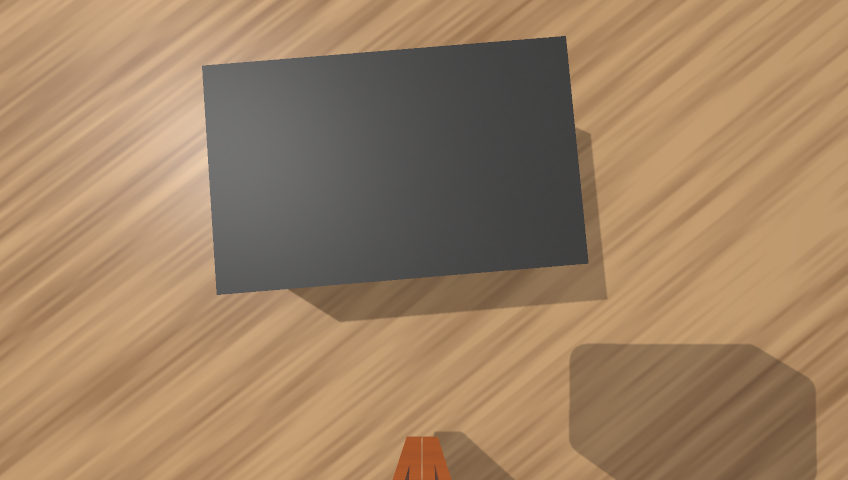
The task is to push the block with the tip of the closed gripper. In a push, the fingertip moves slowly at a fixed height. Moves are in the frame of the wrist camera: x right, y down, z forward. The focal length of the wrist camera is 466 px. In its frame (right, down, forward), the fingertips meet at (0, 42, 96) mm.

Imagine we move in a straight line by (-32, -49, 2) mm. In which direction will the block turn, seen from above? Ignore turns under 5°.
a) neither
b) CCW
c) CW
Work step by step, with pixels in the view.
The push goes from (422, 444) to (270, 206).
In the view, it goes mostly up.
The center of mass is at (398, 181).
The push's line passes left of the center of mass.
Pushing up, left of the center of mass, turns it clockwise.
Answer: c
